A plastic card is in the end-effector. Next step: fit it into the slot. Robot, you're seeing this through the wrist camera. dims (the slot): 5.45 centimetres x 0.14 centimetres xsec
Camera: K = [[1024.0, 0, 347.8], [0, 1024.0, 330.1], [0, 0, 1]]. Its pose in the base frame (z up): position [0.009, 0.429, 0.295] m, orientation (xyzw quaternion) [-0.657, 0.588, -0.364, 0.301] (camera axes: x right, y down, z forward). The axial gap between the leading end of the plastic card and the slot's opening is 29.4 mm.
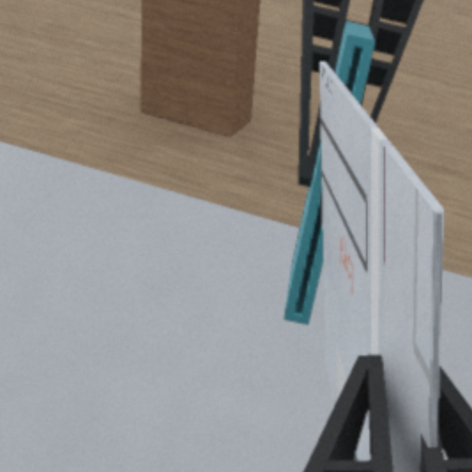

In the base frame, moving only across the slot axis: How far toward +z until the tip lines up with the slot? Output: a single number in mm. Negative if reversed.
-0.2

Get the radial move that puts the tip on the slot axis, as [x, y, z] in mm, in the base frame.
[0.0, 0.0, -0.2]

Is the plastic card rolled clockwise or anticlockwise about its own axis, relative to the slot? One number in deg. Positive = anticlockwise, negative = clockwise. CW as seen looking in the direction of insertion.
+14

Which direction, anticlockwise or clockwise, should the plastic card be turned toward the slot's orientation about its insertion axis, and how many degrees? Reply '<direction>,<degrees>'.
clockwise,14

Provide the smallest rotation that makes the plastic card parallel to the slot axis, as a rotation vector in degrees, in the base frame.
[-2, 1, -7]

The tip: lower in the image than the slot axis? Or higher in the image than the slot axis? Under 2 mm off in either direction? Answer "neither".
neither

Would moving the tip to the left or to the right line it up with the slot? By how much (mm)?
0.0 mm

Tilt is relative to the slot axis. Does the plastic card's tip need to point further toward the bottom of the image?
Yes

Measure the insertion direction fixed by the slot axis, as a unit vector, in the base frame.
[0.97, 0.02, -0.23]

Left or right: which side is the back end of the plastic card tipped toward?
Right

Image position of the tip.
(325, 224)

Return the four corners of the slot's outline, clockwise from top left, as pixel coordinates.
(354, 52), (361, 53), (302, 310), (295, 309)

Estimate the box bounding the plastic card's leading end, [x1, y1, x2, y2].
[319, 70, 330, 360]

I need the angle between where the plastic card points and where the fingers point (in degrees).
8°

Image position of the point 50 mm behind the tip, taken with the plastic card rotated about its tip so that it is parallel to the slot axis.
(321, 325)

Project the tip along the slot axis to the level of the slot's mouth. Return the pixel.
(327, 186)

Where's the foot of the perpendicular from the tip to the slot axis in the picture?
(325, 225)
